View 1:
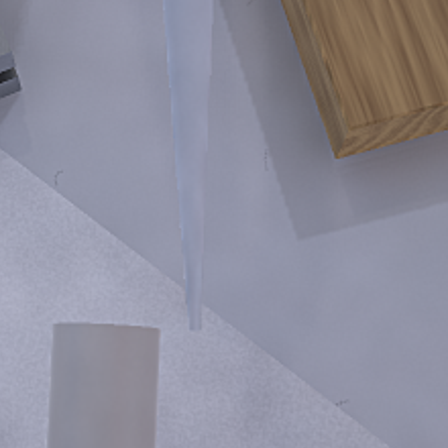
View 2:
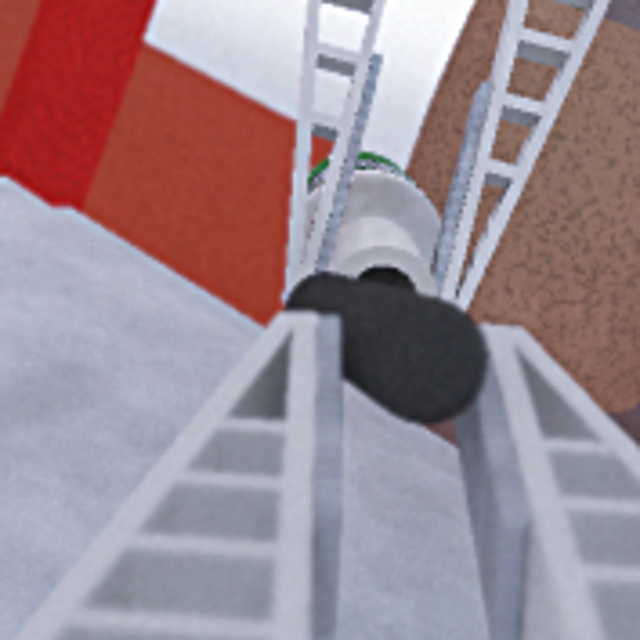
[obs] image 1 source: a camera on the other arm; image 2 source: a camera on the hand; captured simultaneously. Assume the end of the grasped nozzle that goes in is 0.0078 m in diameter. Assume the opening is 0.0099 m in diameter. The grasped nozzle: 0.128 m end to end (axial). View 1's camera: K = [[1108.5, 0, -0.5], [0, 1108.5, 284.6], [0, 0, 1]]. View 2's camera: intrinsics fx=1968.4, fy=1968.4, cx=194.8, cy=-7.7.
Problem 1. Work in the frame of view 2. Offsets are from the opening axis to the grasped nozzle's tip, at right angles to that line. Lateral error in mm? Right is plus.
-13 mm
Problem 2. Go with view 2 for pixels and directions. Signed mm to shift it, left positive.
-13 mm
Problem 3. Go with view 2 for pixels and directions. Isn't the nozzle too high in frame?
Yes
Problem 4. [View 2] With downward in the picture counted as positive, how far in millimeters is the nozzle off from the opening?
-1 mm
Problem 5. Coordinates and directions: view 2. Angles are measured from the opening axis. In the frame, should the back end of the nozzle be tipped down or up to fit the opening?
down
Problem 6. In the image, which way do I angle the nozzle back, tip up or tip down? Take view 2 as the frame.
Tip up
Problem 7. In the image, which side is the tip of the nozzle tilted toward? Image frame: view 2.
Left
